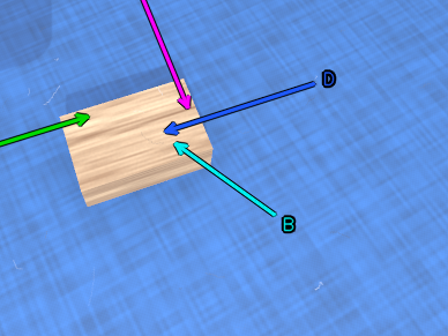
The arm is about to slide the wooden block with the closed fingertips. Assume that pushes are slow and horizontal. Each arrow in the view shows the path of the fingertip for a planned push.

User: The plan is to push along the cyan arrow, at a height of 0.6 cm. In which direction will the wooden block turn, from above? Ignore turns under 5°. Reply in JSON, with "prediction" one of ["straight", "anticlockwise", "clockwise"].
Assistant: {"prediction": "anticlockwise"}
